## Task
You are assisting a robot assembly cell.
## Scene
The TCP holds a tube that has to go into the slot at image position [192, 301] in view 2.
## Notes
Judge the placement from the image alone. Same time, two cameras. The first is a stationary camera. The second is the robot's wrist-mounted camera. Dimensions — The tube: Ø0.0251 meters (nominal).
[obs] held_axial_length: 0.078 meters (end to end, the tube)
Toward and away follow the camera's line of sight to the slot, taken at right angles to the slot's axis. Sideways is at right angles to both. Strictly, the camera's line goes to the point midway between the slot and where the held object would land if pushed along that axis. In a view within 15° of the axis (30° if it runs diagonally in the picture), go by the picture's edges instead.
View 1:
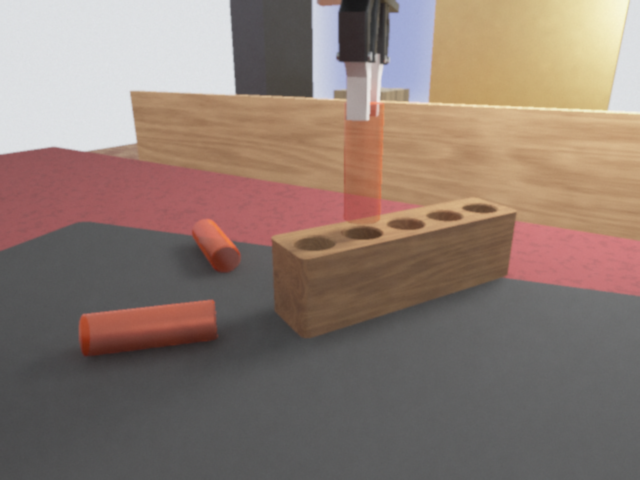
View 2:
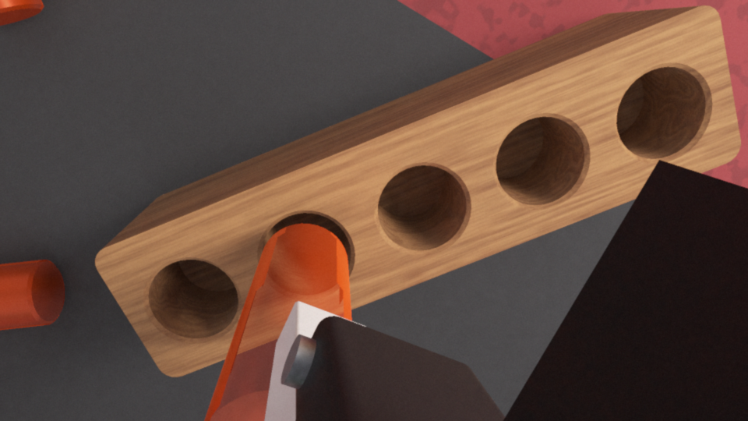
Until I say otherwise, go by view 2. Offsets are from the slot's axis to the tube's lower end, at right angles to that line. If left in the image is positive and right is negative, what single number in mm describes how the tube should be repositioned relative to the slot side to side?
+27.6 mm

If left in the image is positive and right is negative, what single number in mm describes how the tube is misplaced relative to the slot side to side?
-27.6 mm

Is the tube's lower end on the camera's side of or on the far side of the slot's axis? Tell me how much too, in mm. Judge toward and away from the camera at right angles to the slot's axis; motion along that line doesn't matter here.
27.4 mm to the camera's side

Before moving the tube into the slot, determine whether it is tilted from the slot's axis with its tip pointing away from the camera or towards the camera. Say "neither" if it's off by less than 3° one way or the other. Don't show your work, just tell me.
neither

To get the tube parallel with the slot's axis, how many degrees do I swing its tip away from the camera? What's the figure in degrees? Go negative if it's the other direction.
-1

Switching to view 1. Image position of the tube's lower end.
(361, 219)

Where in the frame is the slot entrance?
(314, 242)

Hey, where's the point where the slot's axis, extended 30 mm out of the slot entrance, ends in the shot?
(313, 198)

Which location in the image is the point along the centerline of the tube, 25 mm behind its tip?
(362, 184)

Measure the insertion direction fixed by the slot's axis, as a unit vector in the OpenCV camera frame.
[0.00, 0.94, 0.35]

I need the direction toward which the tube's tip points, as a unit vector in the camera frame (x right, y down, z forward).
[0.01, 0.94, 0.34]

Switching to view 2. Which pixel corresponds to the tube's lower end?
(304, 263)

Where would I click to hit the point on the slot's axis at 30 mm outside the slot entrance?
(164, 356)

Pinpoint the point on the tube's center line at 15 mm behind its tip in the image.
(301, 285)

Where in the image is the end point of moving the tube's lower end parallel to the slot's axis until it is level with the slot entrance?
(306, 251)

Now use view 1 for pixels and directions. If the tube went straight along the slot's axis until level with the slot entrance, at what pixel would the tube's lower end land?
(361, 231)
